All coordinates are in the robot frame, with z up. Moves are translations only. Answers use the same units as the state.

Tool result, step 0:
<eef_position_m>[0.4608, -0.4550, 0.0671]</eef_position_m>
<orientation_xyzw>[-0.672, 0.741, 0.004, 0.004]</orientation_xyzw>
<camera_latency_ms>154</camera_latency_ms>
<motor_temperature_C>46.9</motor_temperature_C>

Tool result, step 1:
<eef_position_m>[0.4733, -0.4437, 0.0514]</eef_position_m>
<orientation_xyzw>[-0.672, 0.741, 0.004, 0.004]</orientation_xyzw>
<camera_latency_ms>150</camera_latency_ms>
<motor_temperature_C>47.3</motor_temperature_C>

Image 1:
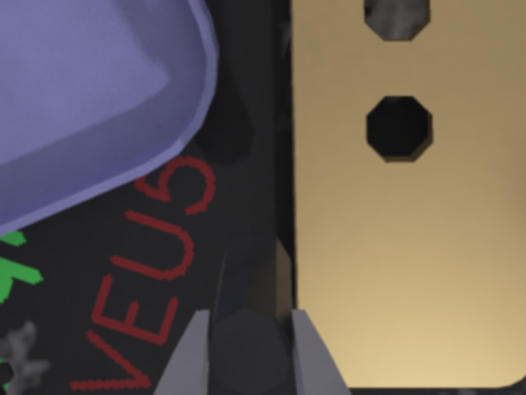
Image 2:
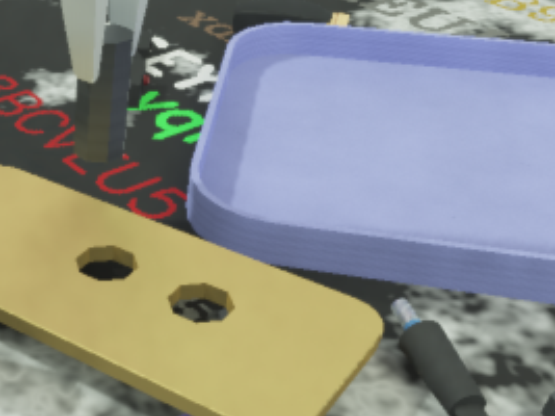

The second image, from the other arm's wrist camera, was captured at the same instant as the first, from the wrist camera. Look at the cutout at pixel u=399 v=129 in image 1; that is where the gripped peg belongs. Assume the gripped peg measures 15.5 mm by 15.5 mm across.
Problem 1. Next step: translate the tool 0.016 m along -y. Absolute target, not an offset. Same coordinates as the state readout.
[0.4733, -0.4597, 0.0514]
